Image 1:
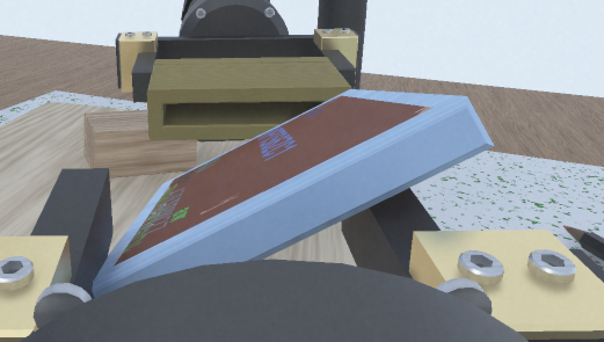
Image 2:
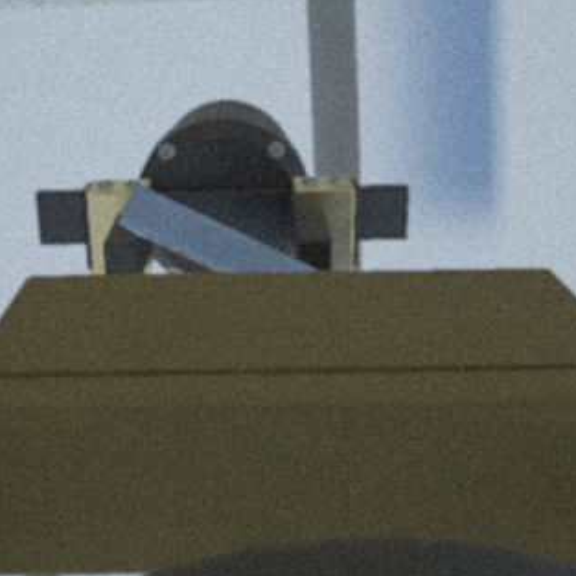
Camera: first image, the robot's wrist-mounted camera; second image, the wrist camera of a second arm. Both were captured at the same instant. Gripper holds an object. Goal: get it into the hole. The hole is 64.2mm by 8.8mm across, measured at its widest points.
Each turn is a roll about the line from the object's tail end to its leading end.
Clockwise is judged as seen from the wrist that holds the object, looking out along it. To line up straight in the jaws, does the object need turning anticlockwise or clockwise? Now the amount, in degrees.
clockwise, 26 deg
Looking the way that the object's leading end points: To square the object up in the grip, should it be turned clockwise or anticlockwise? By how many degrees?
clockwise, 26 deg
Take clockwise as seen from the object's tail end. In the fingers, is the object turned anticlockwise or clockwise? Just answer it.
anticlockwise
